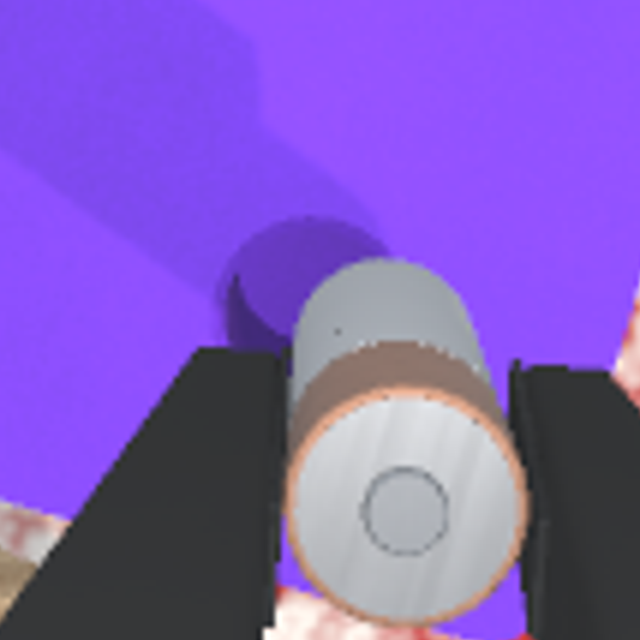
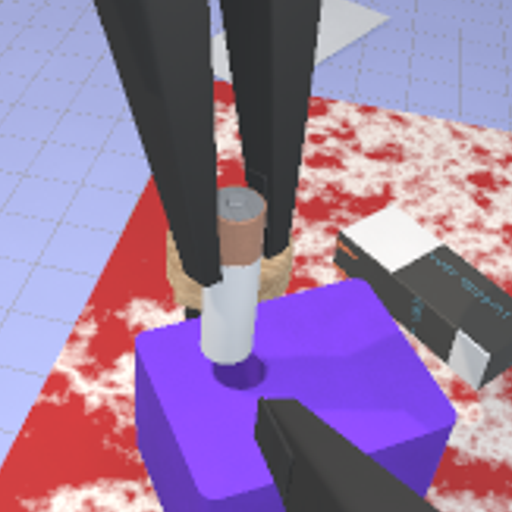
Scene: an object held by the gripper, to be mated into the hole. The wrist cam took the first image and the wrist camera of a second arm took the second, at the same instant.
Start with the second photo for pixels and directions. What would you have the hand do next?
Move the object 4.3 mm to the right and 3.8 mm further from the camera. Then slide it straight in.

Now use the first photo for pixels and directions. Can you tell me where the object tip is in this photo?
[384, 347]

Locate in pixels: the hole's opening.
[312, 317]

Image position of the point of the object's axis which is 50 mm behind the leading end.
[405, 508]

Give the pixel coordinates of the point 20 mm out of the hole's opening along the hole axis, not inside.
[311, 363]

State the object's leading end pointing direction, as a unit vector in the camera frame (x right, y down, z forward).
[0.00, -0.03, 1.00]

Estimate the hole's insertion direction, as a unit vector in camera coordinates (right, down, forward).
[0.00, -0.03, 1.00]

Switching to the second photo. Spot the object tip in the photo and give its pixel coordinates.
[226, 345]

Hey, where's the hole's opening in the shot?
[239, 367]

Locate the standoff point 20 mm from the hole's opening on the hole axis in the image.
[244, 318]

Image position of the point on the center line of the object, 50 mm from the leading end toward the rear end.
[236, 203]

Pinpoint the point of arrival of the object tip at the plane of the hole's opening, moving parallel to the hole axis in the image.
[223, 375]

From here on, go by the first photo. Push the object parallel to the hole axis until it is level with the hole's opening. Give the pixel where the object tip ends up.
[380, 320]
